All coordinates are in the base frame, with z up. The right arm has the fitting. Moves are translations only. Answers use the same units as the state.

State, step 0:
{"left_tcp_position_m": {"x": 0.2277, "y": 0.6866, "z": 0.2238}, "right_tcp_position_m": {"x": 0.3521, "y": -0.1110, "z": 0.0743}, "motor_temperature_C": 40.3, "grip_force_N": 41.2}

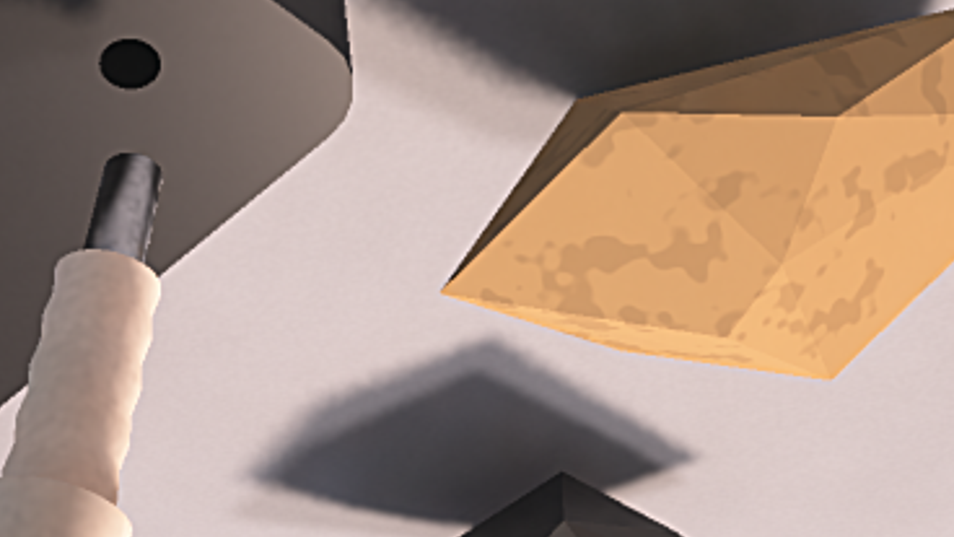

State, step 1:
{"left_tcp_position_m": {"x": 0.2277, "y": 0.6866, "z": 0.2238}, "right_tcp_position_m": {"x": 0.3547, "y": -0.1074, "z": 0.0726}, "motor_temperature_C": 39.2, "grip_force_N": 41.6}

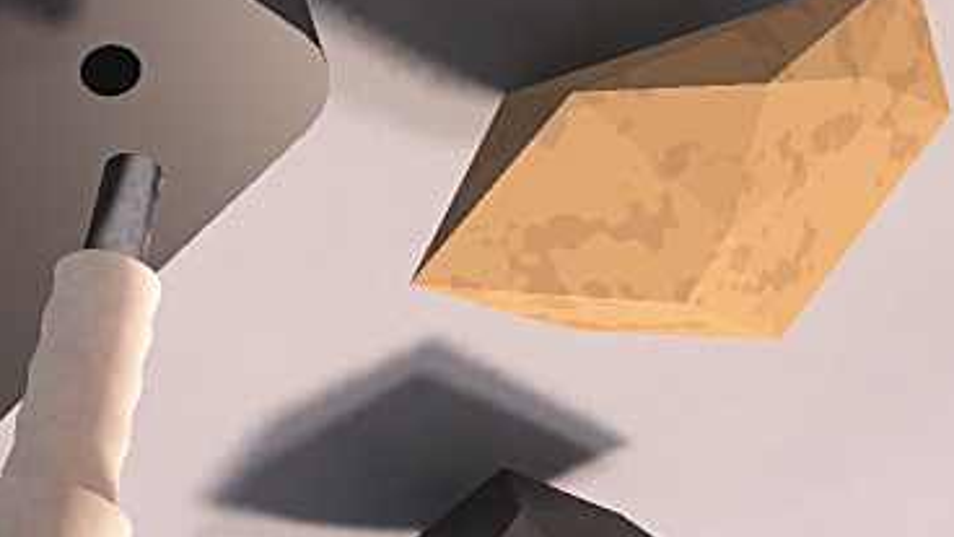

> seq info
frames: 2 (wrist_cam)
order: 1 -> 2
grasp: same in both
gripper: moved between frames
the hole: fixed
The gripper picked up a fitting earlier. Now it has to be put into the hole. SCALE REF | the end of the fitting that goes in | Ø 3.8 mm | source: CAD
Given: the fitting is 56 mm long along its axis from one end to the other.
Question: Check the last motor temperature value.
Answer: 39.2 C
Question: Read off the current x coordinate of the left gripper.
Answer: 0.2277 m
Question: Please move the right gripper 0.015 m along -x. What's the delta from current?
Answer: {"x": -0.0150, "y": 0.0000, "z": 0.0000}
